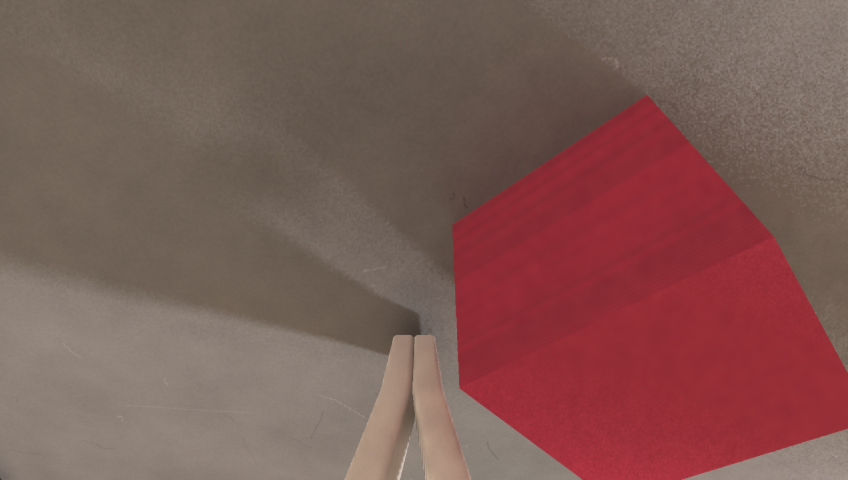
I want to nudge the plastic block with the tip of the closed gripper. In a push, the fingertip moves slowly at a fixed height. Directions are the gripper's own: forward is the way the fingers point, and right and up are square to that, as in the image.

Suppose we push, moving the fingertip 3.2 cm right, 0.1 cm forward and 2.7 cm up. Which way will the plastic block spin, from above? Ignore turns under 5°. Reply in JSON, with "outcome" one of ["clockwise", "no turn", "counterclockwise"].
{"outcome": "no turn"}
